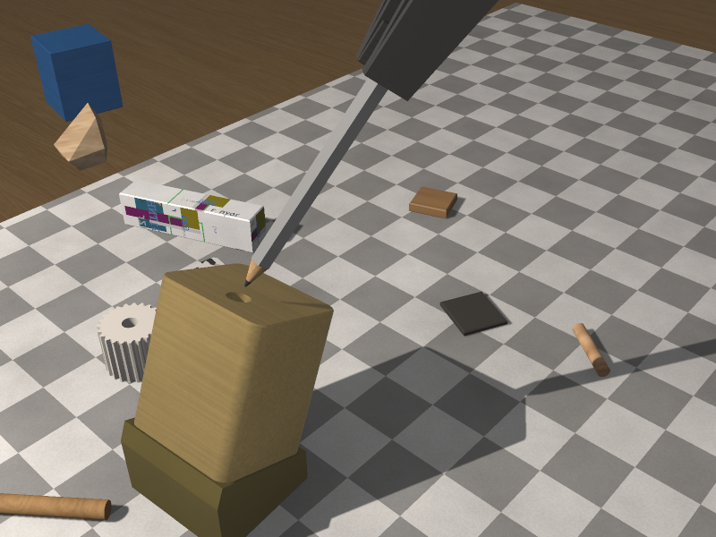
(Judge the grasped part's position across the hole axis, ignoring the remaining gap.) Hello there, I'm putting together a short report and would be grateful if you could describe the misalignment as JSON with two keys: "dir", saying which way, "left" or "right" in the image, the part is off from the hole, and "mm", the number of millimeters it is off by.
{"dir": "right", "mm": 1.3}
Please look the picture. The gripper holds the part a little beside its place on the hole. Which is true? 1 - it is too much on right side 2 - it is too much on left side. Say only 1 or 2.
1
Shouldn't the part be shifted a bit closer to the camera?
No
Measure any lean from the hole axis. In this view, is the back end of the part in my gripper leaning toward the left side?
No
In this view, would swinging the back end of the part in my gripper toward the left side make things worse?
No
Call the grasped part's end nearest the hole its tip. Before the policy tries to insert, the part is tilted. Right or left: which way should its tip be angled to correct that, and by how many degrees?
Right, 18.1 degrees
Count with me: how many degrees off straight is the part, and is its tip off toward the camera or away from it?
9.7 degrees, away from the camera.
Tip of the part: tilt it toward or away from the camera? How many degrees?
Toward, 9.7°
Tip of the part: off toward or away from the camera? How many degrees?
Away, 9.7°
